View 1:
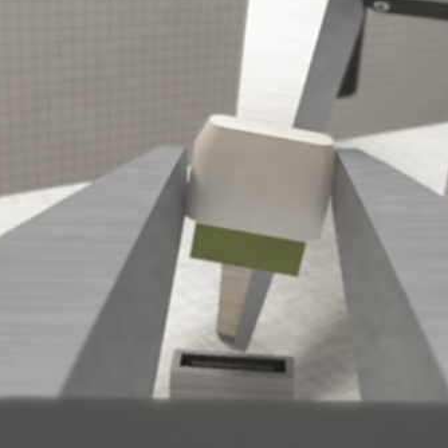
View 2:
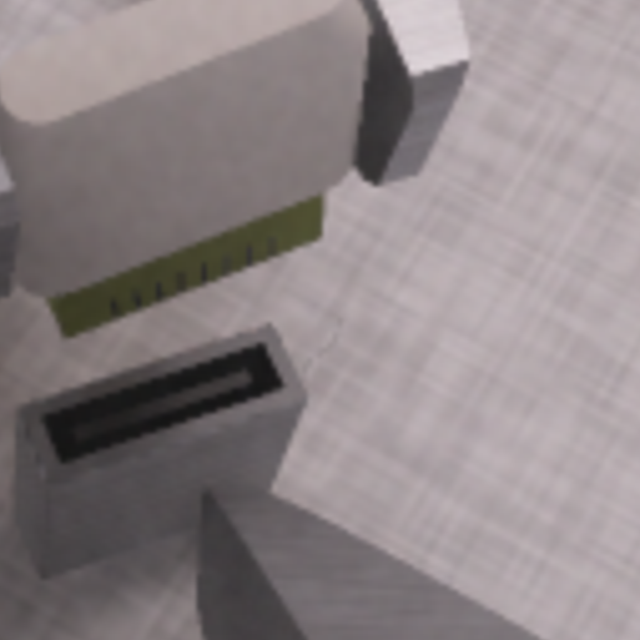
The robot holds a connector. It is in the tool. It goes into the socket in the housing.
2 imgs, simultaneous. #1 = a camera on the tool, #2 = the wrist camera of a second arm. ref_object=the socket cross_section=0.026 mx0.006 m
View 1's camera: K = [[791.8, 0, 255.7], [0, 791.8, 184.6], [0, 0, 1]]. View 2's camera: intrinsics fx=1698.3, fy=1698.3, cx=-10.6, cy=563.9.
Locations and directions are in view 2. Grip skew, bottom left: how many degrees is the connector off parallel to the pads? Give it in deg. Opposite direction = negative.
-10
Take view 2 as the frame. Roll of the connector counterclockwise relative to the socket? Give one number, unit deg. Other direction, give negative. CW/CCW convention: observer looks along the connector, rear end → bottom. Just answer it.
0
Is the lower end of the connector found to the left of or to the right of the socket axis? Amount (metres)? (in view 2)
left, 0.0011 m
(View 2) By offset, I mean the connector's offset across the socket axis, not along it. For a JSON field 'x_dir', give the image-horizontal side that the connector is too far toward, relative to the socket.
left
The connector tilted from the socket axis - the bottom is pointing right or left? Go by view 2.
right
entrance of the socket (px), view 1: (233, 363)
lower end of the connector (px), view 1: (244, 262)
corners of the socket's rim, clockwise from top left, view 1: (181, 352), (286, 359), (286, 373), (178, 366)
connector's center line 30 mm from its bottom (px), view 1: (269, 143)
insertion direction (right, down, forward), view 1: [-0.07, 0.94, 0.34]
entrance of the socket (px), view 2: (163, 402)
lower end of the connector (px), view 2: (182, 267)
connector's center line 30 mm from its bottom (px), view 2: (171, 59)
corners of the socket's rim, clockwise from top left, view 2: (40, 416), (263, 341), (285, 388), (60, 464)
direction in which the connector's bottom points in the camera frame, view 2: [0.13, 0.36, 0.92]
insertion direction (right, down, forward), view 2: [-0.01, 0.35, 0.94]
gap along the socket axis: 0.0275 m
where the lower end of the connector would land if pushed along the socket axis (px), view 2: (153, 400)
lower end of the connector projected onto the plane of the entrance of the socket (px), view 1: (237, 364)
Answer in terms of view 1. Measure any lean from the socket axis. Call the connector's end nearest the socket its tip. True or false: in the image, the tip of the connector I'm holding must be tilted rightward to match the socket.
True
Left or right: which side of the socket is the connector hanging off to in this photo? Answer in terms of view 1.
right
